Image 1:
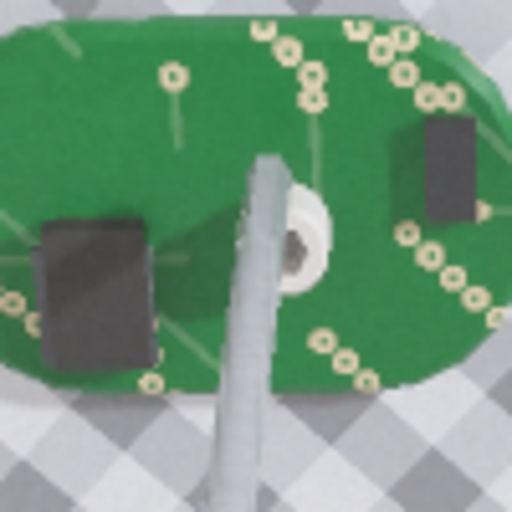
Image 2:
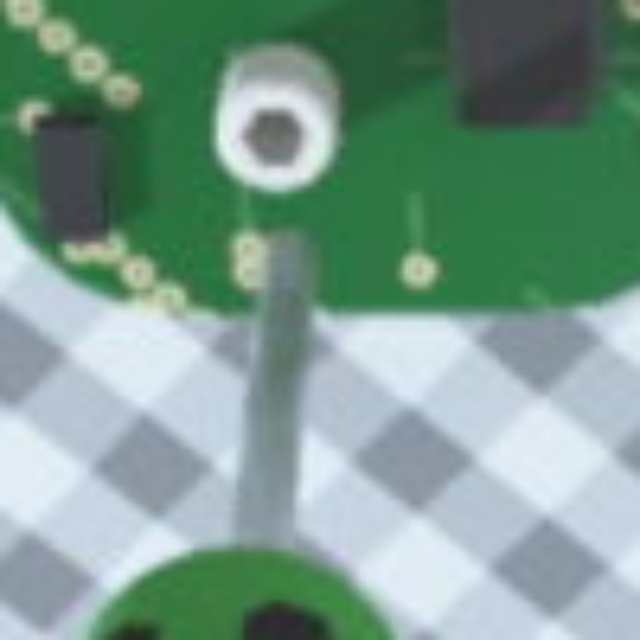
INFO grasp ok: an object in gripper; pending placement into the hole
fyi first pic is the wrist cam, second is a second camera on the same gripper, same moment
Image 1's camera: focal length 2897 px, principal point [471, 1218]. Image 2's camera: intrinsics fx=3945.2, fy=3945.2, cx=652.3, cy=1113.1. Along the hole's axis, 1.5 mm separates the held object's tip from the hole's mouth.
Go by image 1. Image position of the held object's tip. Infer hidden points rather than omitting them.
[269, 172]
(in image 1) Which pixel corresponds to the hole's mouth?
[282, 252]
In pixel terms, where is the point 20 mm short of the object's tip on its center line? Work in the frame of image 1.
[249, 337]
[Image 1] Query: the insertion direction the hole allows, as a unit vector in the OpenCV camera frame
[-0.01, -0.64, 0.77]
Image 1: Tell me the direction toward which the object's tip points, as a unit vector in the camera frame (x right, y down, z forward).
[0.02, -0.76, 0.65]
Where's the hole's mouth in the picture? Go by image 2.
[275, 137]
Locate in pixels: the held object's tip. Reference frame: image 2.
[290, 253]
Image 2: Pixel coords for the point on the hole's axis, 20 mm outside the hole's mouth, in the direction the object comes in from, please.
[251, 316]
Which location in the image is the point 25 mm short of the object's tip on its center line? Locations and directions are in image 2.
[273, 413]
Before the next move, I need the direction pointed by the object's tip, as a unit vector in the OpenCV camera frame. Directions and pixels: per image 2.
[-0.05, -0.50, 0.86]
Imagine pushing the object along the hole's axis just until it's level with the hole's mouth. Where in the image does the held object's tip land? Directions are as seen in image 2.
[292, 240]
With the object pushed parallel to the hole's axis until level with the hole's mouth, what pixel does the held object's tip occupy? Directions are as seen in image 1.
[270, 164]
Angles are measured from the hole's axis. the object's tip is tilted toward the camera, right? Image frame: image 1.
yes
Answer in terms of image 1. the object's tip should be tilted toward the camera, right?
no
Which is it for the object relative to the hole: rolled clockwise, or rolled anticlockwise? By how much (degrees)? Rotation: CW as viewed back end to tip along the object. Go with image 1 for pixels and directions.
Can't tell exactly from this view: probably between 14 degrees clockwise and 14 degrees anticlockwise. I'd look again from closer, or from another side.
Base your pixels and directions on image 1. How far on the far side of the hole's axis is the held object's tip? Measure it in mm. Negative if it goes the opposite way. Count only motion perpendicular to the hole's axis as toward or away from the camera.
-6.0
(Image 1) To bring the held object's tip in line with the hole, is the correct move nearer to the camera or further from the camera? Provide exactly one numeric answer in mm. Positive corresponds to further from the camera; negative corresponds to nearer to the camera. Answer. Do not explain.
6.0
